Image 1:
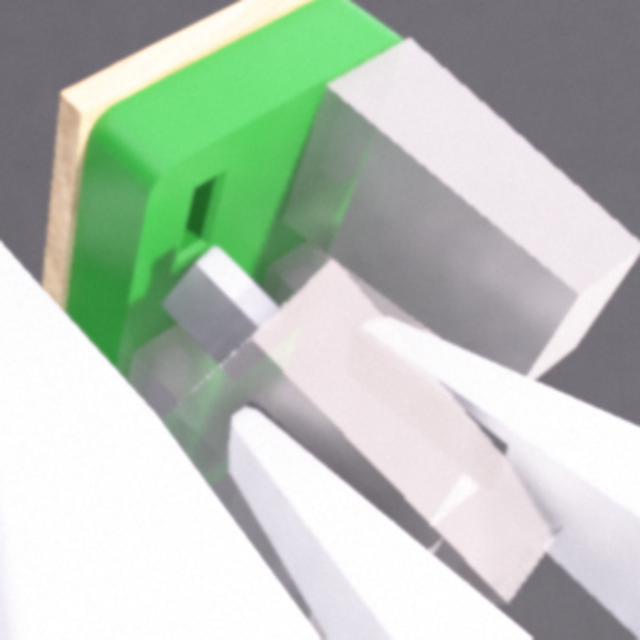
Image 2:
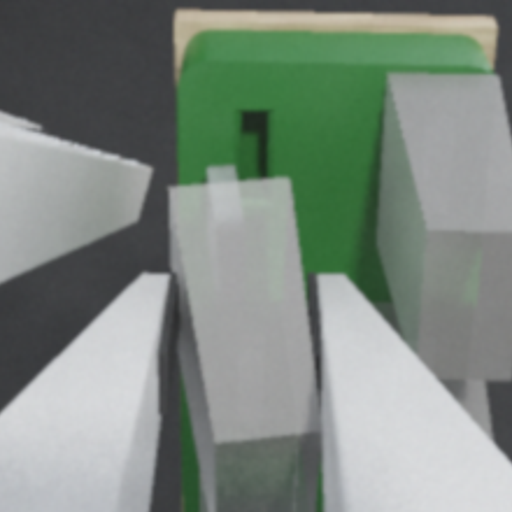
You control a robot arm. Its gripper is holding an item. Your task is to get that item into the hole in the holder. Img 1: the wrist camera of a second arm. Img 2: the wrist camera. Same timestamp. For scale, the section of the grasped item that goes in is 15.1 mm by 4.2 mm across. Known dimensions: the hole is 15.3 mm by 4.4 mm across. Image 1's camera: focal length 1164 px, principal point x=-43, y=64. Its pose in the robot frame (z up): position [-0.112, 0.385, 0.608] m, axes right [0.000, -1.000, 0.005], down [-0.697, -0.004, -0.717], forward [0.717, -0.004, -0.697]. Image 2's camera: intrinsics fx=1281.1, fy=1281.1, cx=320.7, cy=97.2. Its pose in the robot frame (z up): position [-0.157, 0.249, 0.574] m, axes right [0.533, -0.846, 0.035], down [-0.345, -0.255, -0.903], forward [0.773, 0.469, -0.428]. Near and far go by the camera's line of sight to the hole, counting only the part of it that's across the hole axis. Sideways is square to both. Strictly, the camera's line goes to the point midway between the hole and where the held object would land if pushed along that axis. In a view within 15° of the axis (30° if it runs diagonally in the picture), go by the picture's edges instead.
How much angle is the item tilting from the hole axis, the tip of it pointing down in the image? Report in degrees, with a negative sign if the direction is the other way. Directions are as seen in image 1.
-1

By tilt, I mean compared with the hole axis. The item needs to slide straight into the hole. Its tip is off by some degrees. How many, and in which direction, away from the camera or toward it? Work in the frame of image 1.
18 degrees, toward the camera.

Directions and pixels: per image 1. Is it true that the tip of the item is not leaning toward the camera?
No

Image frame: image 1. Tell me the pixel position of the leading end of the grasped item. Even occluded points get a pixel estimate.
x=187, y=275

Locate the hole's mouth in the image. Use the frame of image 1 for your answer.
x=201, y=217

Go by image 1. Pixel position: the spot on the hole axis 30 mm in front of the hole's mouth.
x=367, y=376

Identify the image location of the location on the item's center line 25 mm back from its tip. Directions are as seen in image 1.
x=323, y=415

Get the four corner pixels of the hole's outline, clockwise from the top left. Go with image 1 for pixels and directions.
x=198, y=189, x=222, y=175, x=204, y=244, x=182, y=257

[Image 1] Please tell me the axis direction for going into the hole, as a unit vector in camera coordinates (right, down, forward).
[-0.56, -0.58, 0.59]

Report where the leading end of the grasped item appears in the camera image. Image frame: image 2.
x=220, y=199

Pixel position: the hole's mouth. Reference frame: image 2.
x=253, y=158

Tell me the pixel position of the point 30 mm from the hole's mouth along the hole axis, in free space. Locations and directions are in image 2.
x=251, y=263

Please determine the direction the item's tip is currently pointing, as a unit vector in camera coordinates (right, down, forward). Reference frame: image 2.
[-0.17, -0.65, 0.74]

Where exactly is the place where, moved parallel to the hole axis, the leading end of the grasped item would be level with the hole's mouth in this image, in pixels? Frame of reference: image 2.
x=220, y=187

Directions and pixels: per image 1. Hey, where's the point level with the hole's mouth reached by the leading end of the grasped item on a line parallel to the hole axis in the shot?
x=168, y=256

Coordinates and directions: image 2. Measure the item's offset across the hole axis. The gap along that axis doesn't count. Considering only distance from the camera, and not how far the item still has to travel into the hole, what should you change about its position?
Move it closer to the camera

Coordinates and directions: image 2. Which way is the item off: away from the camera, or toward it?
away
